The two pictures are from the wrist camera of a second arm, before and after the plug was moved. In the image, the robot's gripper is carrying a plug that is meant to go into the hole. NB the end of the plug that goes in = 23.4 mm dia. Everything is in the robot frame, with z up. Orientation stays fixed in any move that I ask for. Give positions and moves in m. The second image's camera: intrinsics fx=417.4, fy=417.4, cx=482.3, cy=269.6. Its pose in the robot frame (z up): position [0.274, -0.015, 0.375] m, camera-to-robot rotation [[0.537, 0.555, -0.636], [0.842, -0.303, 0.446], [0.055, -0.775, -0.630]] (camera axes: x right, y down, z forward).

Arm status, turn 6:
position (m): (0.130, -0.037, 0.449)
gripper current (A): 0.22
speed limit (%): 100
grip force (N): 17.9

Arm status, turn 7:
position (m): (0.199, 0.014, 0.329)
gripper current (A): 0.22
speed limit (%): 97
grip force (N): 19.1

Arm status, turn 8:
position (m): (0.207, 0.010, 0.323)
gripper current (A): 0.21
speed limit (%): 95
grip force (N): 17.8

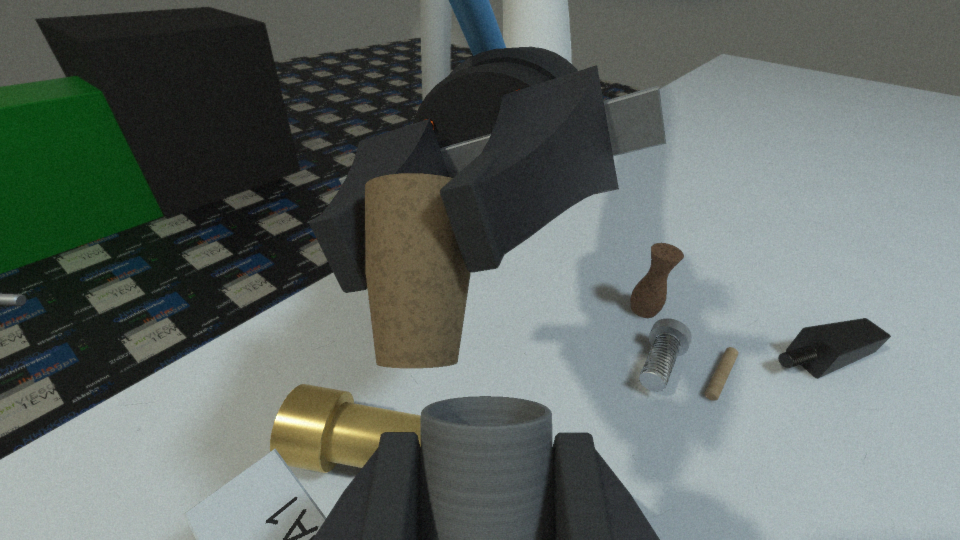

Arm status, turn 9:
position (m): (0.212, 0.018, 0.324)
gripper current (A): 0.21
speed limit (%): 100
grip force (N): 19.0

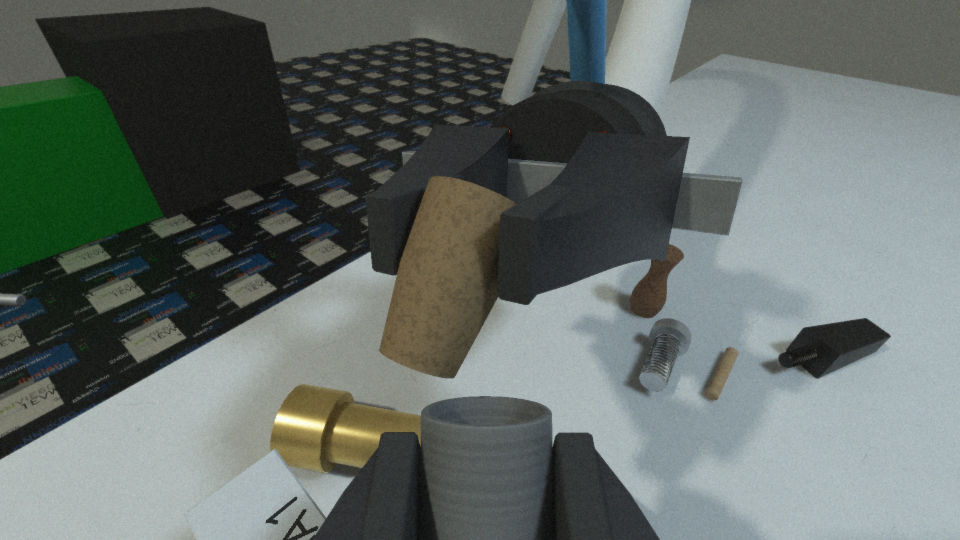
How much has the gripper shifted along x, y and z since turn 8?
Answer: (0.005, 0.008, 0.001)
